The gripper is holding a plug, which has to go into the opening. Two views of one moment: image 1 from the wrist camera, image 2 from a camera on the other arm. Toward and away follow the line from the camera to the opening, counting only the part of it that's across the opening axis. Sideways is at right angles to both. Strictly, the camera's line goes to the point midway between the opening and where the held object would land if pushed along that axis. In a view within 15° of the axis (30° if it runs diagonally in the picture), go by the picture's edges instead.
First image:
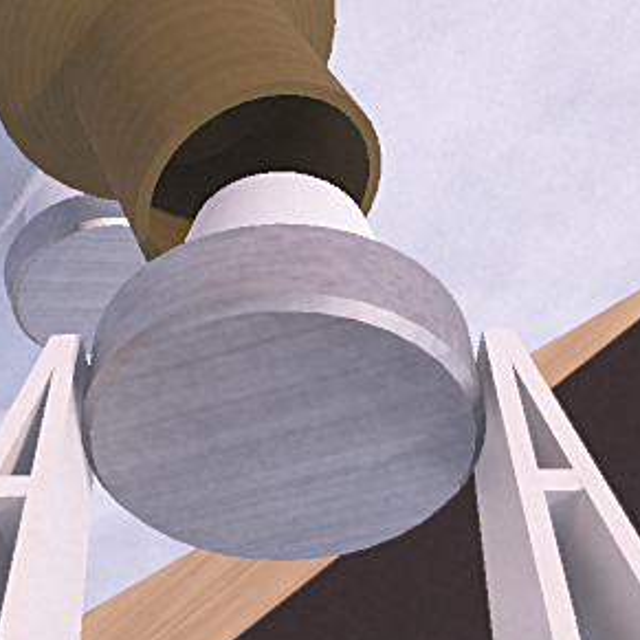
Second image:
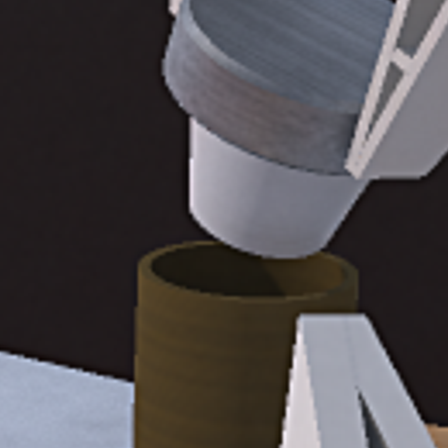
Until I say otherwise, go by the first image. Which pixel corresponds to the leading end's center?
(279, 245)
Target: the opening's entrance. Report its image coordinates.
(262, 198)
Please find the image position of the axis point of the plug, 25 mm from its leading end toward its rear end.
(282, 425)
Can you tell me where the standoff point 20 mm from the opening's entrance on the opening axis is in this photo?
(335, 315)
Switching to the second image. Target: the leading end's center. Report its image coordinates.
(259, 216)
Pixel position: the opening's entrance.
(248, 269)
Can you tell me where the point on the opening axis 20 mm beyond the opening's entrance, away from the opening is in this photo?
(255, 121)
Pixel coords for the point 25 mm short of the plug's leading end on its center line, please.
(312, 51)
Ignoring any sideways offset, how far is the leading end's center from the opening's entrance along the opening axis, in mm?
7.4 mm
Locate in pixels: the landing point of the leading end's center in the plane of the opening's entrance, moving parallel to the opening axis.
(256, 270)
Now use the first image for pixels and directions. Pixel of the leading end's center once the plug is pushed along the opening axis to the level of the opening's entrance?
(255, 205)
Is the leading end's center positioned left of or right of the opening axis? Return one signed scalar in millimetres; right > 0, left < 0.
-1.1
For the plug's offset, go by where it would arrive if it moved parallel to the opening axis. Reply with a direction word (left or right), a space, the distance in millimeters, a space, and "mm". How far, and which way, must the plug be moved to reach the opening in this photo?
right 1.1 mm
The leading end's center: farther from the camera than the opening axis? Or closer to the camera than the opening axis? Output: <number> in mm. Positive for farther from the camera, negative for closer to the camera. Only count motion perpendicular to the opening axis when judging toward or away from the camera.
0.3
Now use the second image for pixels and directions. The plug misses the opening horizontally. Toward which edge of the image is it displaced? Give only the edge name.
right
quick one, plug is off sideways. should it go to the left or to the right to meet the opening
to the left
